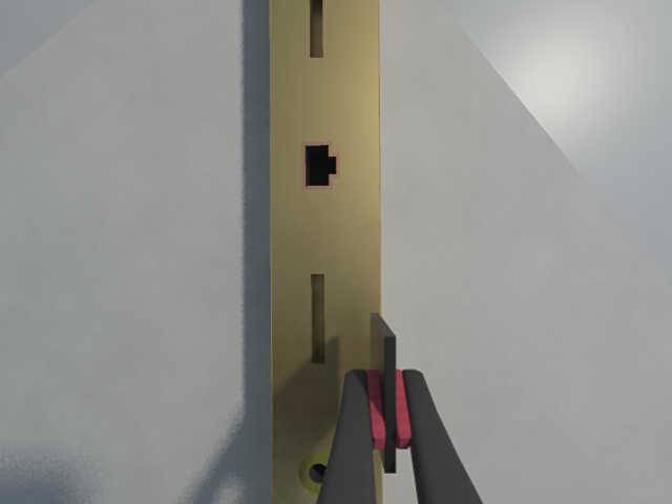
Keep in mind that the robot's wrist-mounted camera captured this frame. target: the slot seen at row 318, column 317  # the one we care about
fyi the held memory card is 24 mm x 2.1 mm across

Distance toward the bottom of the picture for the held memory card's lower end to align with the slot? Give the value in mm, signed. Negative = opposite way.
-8

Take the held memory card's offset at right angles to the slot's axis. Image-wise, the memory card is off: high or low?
Low

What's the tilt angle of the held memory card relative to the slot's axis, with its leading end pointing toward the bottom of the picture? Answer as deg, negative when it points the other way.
0
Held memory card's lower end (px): [374, 360]
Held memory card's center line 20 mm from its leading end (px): [383, 384]
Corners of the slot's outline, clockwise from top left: [310, 274], [324, 274], [324, 363], [311, 363]
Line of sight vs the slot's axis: 9°
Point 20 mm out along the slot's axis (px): [312, 330]

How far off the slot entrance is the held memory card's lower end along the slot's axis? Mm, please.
Can't tell exactly when looking along the axis: about 12 to 26 mm. A look from the side would settle it.
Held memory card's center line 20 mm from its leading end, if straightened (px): [380, 384]
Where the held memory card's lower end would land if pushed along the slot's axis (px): [370, 347]
